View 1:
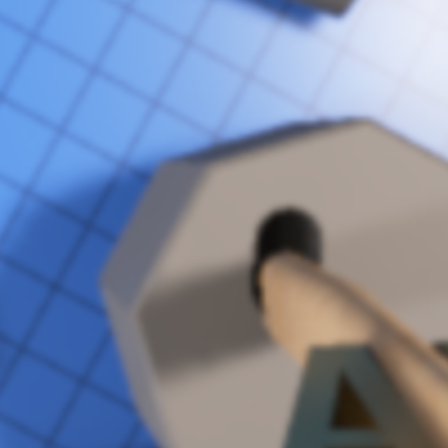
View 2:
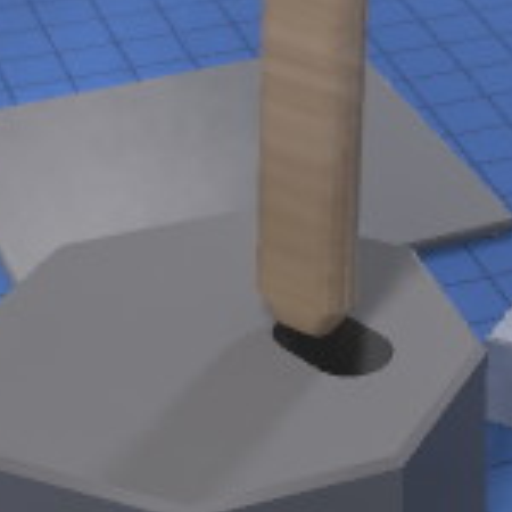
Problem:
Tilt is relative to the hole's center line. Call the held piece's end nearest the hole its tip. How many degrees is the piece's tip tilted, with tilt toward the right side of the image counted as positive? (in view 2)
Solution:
-3°
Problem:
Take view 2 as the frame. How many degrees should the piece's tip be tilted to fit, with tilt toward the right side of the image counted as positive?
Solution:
3°
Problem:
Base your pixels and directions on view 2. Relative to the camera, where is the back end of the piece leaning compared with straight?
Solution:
Away from the camera
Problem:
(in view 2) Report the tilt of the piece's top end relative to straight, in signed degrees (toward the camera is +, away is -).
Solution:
-3°
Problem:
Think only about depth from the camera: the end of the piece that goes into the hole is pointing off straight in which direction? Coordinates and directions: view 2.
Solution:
Toward the camera
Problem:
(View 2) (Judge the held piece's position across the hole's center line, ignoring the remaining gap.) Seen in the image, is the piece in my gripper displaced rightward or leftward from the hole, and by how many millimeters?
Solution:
Leftward, 3.2 mm
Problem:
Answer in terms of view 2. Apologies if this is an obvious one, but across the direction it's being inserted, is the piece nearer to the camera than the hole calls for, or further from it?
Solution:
further
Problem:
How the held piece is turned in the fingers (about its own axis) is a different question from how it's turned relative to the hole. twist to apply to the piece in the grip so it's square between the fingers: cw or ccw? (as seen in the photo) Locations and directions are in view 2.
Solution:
cw
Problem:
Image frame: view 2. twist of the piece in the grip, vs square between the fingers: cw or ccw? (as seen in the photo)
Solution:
ccw
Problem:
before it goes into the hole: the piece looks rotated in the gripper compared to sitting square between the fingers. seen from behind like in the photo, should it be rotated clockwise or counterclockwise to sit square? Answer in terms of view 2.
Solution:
clockwise
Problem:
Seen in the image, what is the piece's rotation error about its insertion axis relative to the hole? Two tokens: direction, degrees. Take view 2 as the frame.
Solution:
anticlockwise 12
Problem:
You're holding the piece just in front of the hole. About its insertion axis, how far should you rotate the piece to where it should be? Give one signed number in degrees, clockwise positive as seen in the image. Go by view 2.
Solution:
+12°
